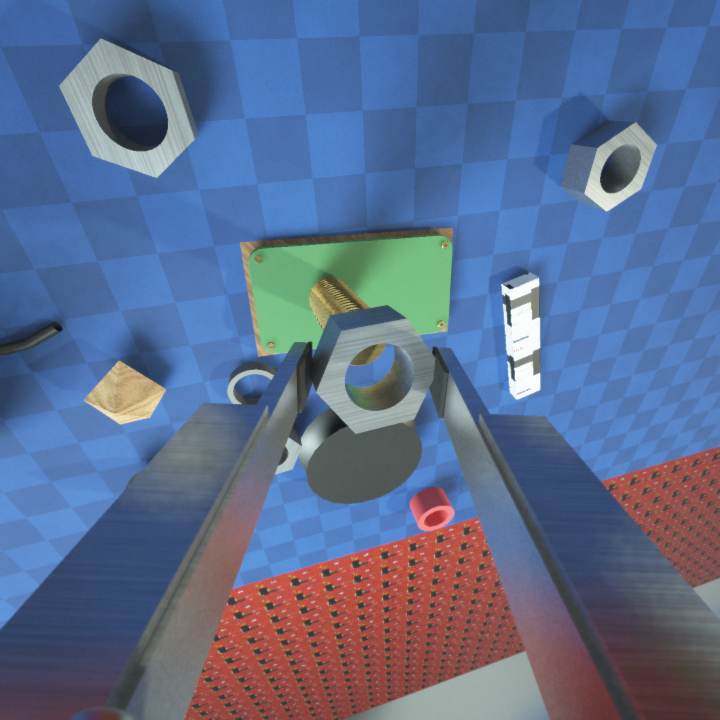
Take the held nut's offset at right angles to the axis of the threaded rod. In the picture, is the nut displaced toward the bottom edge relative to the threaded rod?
Yes
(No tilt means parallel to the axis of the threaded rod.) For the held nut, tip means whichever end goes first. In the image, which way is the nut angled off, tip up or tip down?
Tip down
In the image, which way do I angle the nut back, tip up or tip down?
Tip up
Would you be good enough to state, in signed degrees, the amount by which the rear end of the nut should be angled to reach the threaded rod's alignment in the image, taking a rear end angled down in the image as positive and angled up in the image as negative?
+3°
